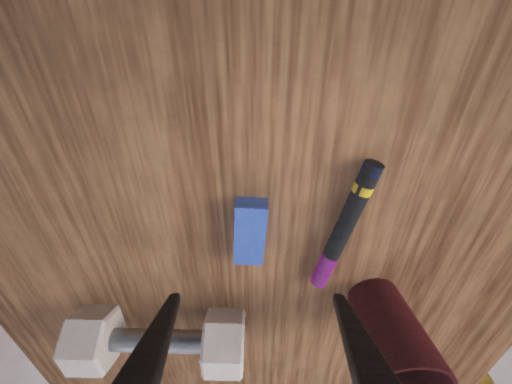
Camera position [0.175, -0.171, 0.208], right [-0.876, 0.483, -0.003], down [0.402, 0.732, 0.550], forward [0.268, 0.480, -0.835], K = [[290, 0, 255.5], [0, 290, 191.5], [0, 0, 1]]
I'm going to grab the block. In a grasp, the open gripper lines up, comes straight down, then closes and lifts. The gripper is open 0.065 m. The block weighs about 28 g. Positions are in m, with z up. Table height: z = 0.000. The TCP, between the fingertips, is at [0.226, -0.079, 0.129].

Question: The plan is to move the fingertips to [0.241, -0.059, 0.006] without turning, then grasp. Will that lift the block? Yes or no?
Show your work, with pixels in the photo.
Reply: Open fingertips: [212, 189] and [291, 189]
Their height above the table: 0.006 m
Way in: clear.
Between the pads: nothing. They close 0.009 m to the side of it.
Answer: No

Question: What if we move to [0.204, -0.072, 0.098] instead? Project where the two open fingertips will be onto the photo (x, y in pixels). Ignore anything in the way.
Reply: [236, 237] and [365, 238]

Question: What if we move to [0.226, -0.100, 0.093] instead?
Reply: [170, 210] and [302, 210]

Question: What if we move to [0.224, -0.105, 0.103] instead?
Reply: [160, 213] and [304, 213]

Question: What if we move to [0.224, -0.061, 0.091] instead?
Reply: [216, 255] and [332, 255]
